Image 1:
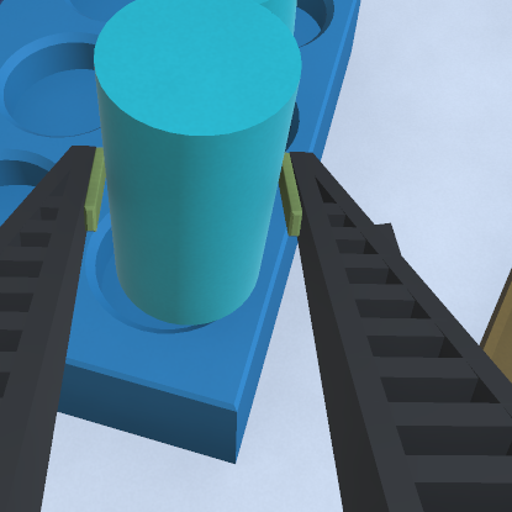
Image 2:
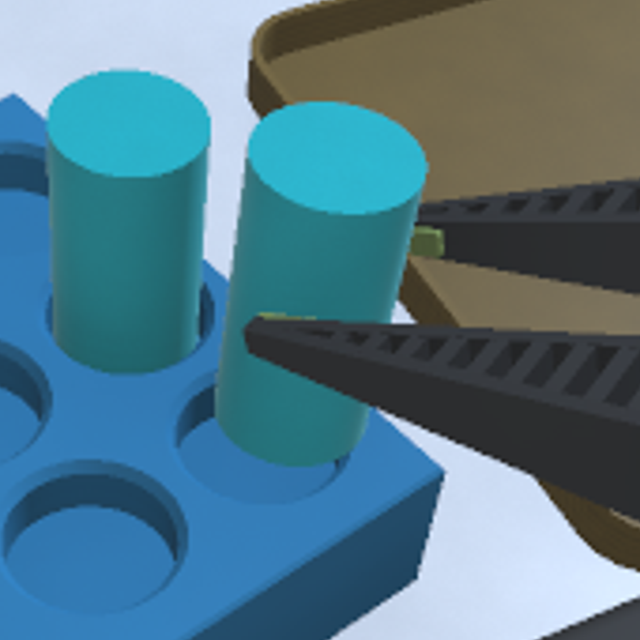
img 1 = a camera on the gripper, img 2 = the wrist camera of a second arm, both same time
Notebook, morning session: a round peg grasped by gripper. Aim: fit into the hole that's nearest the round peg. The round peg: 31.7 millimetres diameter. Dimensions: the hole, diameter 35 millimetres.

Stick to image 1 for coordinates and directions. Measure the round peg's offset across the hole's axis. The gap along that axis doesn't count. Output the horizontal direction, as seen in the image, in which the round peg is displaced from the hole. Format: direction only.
right
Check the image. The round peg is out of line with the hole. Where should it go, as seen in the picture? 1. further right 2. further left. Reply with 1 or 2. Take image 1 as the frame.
2
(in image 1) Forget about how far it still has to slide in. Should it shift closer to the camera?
No
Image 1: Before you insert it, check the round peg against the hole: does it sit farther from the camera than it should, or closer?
Closer
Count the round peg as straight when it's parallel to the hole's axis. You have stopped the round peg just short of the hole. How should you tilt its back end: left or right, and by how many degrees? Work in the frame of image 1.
Left, 4°
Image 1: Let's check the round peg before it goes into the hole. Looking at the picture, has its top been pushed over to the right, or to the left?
Right
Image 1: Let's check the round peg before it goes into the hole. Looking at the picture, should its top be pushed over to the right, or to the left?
Left
